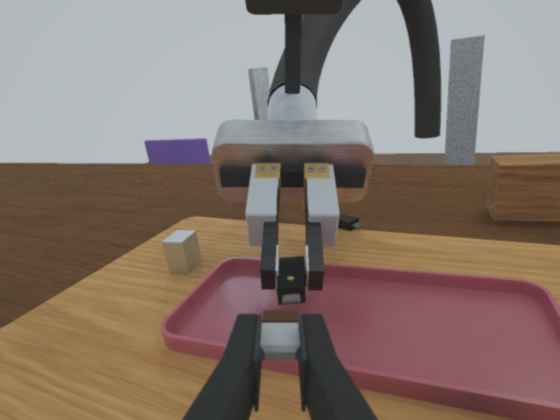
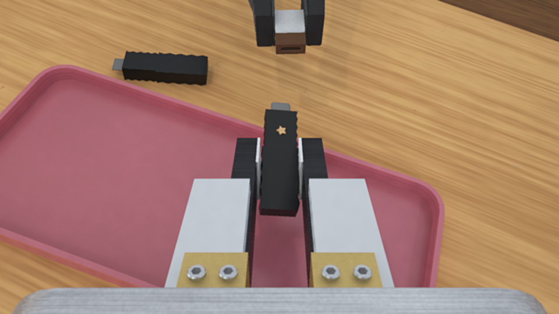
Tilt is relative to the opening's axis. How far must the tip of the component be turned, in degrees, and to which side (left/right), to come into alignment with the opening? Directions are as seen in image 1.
3 degrees, right
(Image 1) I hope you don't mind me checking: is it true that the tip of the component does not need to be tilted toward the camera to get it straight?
Yes
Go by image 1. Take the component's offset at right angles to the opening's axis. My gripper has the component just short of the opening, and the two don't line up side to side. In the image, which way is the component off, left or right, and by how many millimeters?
Right, 5.1 mm
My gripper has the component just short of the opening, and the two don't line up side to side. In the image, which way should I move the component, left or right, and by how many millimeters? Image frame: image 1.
Left, 5.1 mm
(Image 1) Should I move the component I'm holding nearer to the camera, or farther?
I should move it nearer.
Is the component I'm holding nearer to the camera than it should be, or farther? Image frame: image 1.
It's farther than it should be.
